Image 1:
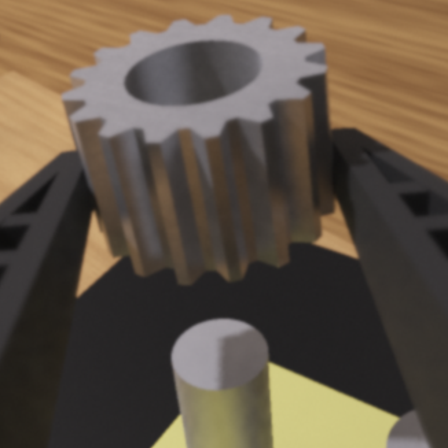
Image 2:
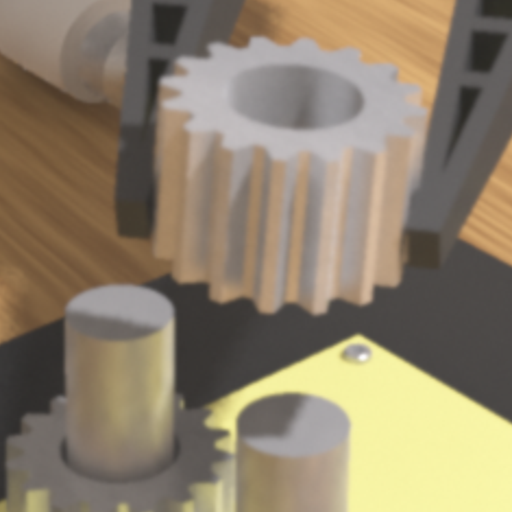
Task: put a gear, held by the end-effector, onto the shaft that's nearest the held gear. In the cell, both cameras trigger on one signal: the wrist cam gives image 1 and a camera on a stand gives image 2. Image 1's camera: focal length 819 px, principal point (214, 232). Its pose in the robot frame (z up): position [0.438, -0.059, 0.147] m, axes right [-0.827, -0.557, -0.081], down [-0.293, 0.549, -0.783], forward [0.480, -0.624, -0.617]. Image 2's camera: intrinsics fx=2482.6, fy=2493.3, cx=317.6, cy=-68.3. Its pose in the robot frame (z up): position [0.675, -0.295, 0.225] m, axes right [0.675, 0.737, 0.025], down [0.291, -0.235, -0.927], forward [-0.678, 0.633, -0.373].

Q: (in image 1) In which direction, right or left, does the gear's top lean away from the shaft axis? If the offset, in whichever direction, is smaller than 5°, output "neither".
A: neither
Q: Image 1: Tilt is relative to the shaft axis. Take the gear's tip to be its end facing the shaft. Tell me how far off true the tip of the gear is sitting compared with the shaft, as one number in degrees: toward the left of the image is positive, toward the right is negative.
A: -3.5°
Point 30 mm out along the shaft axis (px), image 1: (200, 182)
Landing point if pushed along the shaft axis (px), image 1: (230, 343)
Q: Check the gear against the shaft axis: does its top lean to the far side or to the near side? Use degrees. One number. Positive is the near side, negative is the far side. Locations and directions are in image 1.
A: -0.9
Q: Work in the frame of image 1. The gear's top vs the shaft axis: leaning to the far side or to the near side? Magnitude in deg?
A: Far side, 0.9°
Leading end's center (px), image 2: (281, 243)
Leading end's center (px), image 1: (216, 205)
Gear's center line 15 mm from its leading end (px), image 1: (198, 101)
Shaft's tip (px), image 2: (293, 423)
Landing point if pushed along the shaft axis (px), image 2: (277, 429)
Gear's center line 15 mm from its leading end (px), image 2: (291, 127)
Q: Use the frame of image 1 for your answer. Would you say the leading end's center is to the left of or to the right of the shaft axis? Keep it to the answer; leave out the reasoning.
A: Right
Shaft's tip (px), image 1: (219, 353)
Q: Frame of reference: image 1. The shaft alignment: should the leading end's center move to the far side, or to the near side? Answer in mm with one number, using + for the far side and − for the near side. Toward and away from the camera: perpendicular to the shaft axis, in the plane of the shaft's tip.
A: -1.6
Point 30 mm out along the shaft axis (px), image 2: (298, 199)
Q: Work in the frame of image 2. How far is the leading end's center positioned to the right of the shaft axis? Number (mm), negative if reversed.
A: -1.9
